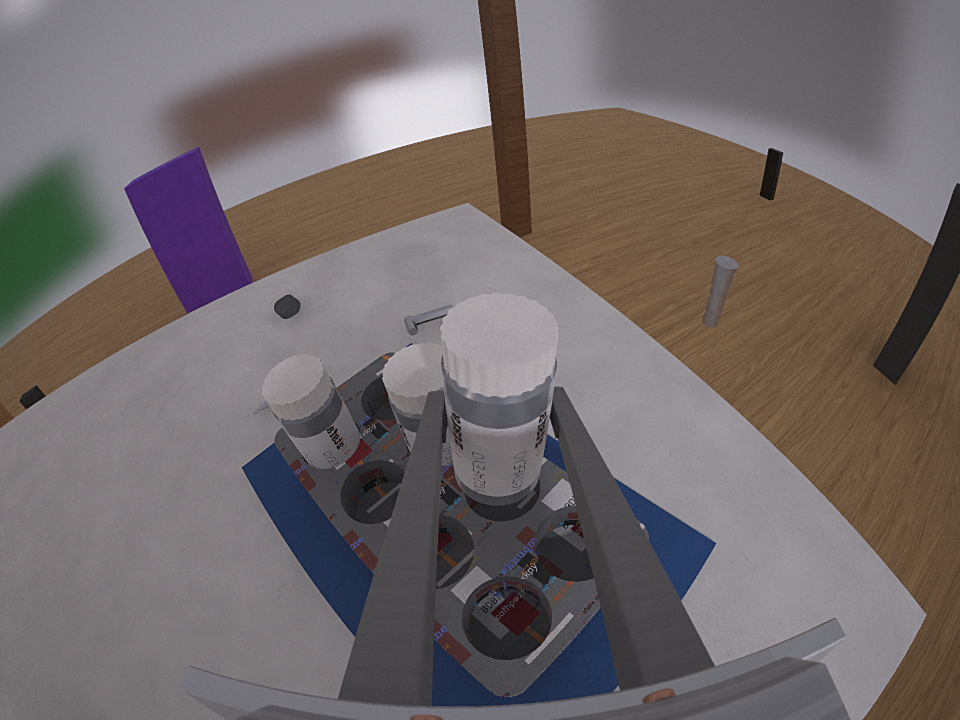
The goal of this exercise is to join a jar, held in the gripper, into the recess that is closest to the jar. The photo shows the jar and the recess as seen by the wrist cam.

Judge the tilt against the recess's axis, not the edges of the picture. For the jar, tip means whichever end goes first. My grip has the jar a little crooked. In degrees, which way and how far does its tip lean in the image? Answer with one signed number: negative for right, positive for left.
5°

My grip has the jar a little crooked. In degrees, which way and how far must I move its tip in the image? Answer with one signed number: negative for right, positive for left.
-5°

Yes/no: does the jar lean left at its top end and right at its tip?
no

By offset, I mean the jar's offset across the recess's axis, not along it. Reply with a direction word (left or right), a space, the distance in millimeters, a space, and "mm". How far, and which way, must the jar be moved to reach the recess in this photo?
right 1 mm

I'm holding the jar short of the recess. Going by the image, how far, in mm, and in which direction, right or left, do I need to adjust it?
1 mm, right

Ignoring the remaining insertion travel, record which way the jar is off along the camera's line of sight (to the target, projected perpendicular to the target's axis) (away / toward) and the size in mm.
Toward, 7 mm
